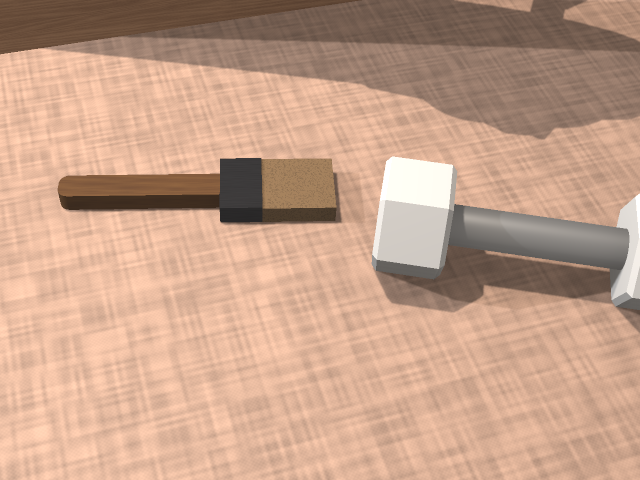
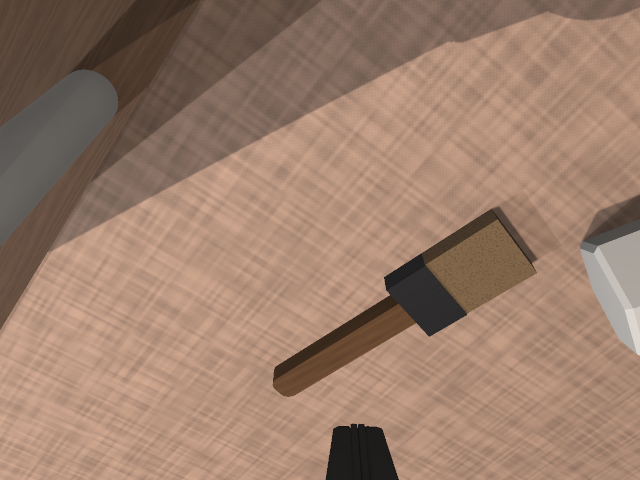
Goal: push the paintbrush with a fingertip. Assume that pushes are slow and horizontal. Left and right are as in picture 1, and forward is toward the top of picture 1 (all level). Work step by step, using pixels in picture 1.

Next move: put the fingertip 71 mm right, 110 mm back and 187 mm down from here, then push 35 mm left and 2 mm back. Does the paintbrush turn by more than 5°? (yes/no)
Center of mass: (222, 190)
Path: (377, 187) to (322, 188)
The line of the push goes through the center of mass.
That leaves almost no lever to turn it.
Answer: no
